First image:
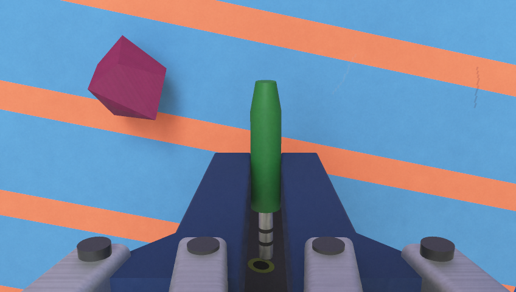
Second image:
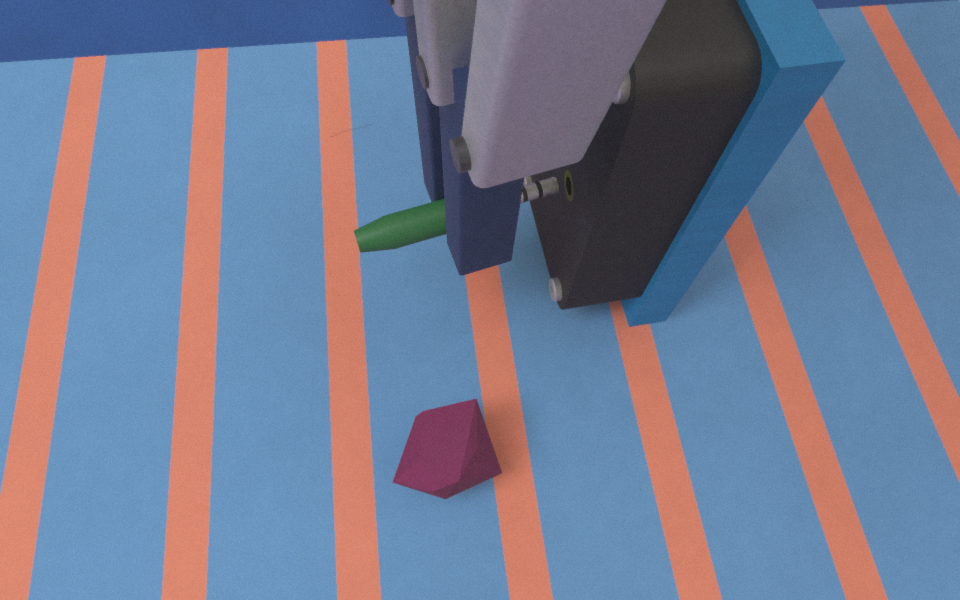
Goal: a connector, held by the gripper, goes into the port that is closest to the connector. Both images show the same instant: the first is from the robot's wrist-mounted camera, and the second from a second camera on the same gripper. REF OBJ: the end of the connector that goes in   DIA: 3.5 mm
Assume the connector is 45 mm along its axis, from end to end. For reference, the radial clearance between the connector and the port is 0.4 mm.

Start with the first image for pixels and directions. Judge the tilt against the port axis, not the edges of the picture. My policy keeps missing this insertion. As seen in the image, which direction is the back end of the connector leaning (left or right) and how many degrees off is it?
Left, 8.3 degrees
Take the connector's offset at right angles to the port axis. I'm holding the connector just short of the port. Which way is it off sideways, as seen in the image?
Right.
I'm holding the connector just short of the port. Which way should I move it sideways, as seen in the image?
Left.
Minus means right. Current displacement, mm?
-0.9 mm
